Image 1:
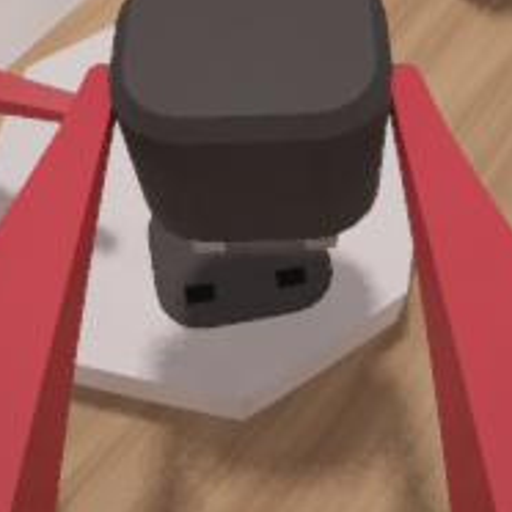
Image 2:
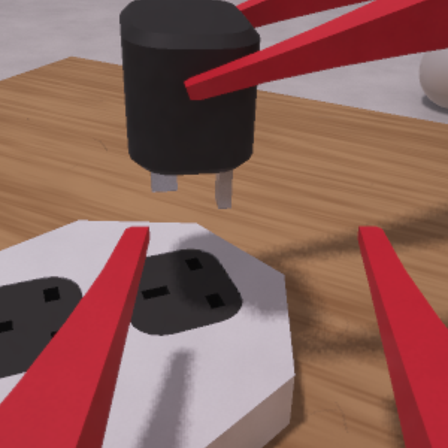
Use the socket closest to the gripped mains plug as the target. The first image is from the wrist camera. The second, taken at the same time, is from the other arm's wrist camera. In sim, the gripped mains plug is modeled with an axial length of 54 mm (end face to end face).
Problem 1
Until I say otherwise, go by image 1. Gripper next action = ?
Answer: Tilt the gripped mains plug's tail end 3° to the right, pivoting on its bottom. Roll it 11° anticlockwise, as seen from its tail end. Move the gripped mains plug 6.4 mm to the left and 5.2 mm away from the viewer. Then guide it straight in.
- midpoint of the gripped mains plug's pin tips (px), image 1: (265, 200)
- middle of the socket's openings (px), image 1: (238, 250)
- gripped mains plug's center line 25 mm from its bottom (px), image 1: (258, 135)
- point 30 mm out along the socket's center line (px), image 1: (234, 190)
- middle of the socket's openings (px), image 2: (177, 287)
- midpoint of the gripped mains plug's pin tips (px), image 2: (187, 187)
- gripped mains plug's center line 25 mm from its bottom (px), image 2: (187, 115)
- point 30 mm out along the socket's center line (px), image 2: (174, 211)
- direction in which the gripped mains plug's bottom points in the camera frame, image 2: [-0.06, 0.84, 0.54]
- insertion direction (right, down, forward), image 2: [-0.04, 0.87, 0.50]
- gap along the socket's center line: 34.3 mm
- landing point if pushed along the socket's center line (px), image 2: (189, 274)
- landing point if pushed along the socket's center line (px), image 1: (265, 268)
